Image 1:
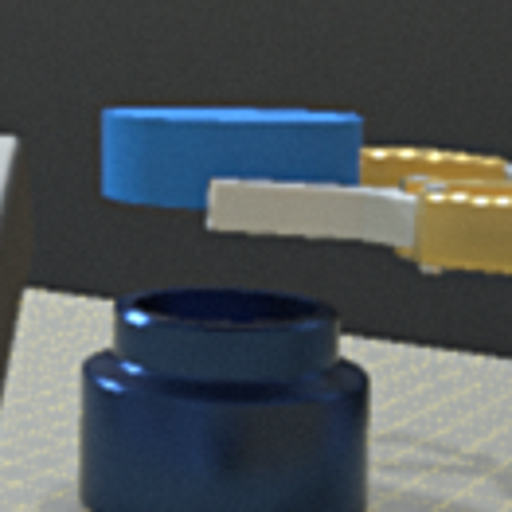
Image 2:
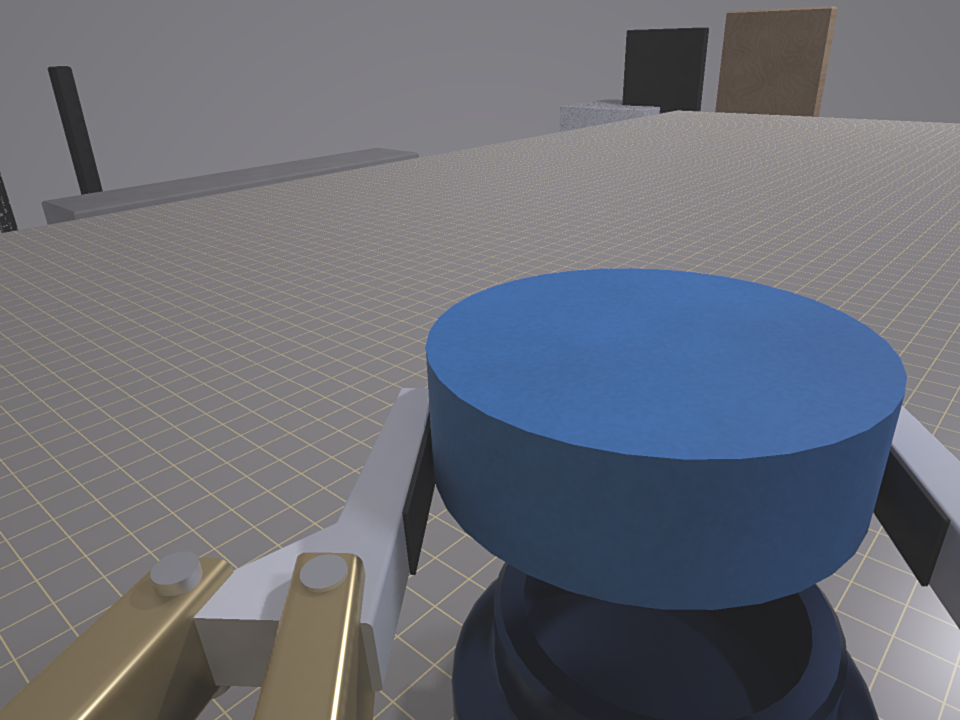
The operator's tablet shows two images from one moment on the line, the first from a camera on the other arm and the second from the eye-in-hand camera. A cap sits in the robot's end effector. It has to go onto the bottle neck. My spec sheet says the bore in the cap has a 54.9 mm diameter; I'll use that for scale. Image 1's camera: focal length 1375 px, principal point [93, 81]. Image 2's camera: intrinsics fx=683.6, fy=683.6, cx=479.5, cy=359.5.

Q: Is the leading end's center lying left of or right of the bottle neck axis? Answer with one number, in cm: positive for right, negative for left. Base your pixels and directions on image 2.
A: -0.53
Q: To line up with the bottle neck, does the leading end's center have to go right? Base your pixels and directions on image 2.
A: Yes
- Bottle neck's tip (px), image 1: [225, 305]
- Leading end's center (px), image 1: [229, 196]
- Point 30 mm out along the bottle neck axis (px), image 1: [228, 177]
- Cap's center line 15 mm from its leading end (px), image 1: [231, 130]
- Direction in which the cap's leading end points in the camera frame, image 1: [-0.02, 1.00, 0.02]
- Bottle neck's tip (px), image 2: [661, 598]
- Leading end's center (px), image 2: [638, 457]
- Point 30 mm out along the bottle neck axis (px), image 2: [680, 434]
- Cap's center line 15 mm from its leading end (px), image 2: [647, 361]
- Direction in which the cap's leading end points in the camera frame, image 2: [0.02, 0.91, 0.42]
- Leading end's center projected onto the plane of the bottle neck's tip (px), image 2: [626, 596]
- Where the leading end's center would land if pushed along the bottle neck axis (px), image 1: [227, 309]
